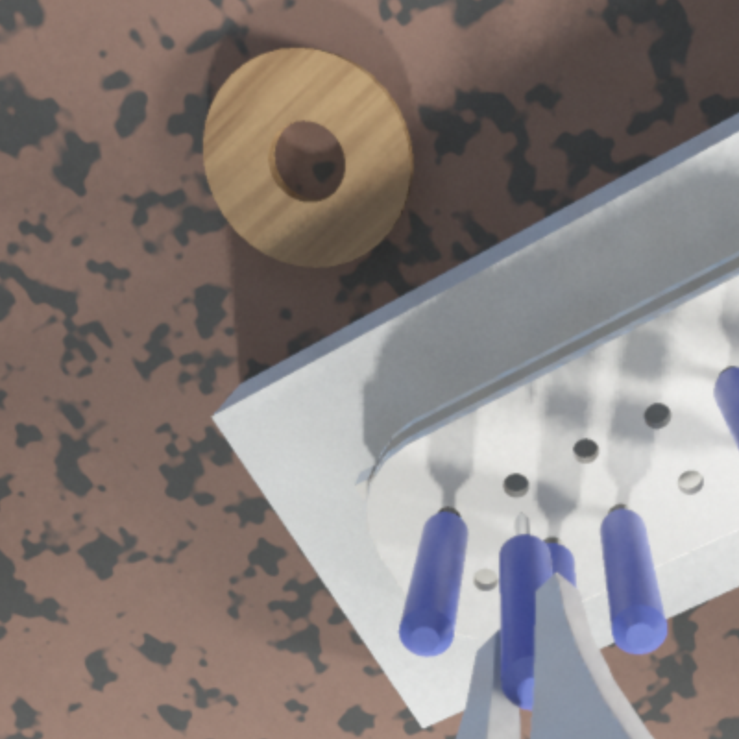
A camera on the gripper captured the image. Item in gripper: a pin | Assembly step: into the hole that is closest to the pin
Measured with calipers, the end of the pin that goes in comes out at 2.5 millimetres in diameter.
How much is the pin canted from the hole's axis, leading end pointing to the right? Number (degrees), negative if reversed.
-3

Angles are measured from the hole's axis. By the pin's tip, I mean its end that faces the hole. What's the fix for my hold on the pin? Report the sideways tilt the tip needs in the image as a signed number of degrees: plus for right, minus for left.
3°

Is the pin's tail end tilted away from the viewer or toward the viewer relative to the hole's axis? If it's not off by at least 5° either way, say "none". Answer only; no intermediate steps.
none

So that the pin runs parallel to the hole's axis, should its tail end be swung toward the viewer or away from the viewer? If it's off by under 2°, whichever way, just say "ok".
ok

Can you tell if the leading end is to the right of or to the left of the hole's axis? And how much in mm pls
Right, 1.2 mm

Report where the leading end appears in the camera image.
[521, 512]

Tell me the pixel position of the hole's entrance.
[516, 485]

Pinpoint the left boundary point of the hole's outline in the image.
[502, 484]

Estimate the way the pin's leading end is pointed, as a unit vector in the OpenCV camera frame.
[-0.04, -0.46, 0.89]

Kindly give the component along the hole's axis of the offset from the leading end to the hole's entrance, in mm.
10.5 mm

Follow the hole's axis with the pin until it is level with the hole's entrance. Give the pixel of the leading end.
[522, 490]
